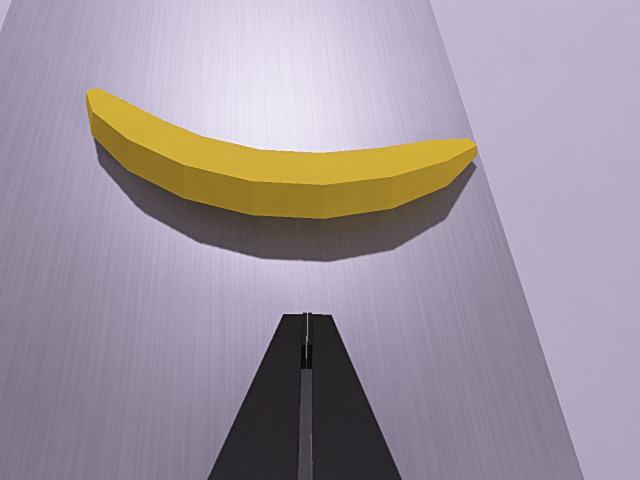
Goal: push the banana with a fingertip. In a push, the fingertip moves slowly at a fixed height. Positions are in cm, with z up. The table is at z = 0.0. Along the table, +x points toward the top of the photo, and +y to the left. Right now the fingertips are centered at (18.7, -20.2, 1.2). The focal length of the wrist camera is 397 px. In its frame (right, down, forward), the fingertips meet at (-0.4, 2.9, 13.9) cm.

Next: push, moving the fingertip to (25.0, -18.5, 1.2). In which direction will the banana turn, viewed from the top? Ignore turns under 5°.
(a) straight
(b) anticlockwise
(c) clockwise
a

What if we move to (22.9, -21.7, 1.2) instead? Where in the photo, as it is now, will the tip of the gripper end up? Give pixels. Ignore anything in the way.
(346, 218)

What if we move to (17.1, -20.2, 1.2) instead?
(306, 372)

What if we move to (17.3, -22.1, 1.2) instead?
(362, 366)
